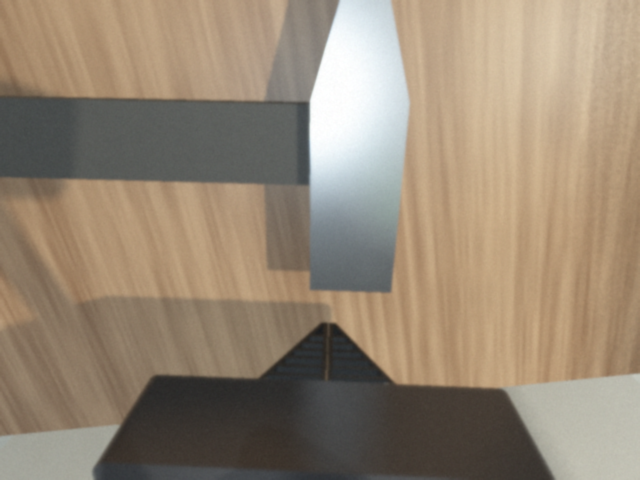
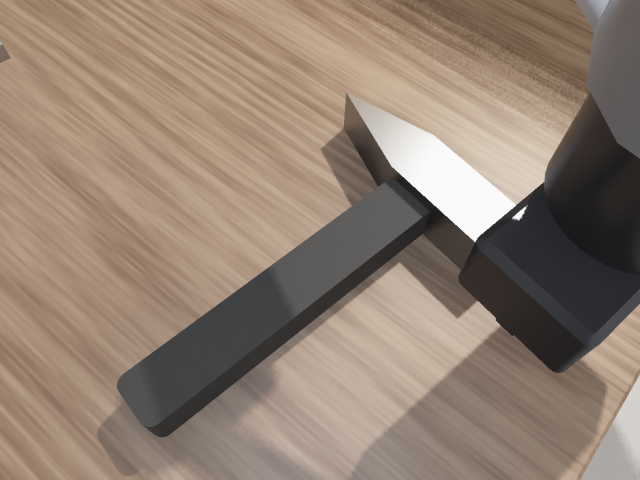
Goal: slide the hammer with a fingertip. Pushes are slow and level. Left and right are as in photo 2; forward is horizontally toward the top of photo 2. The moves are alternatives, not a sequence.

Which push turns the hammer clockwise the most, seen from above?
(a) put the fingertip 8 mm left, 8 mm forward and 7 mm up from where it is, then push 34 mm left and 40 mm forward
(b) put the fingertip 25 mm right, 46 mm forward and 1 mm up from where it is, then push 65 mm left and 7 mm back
(b)

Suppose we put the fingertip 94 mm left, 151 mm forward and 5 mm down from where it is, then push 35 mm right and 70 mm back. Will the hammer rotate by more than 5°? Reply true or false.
true

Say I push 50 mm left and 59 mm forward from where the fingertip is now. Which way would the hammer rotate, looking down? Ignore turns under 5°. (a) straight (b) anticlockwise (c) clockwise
a

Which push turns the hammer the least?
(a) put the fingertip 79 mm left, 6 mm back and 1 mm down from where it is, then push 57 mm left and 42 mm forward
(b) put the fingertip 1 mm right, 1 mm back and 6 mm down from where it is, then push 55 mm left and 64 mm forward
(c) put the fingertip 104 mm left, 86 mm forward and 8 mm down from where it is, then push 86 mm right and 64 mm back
(b)

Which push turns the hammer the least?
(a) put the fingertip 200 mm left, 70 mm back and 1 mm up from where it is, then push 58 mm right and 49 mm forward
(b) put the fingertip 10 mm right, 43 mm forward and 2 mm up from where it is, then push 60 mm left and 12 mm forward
(a)

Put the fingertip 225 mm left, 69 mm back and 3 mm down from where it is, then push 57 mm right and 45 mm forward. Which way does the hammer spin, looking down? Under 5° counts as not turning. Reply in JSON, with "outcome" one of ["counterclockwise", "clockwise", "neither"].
{"outcome": "neither"}

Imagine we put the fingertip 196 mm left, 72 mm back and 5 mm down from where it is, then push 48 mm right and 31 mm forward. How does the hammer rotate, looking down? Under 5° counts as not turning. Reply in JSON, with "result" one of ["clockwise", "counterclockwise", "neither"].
{"result": "neither"}
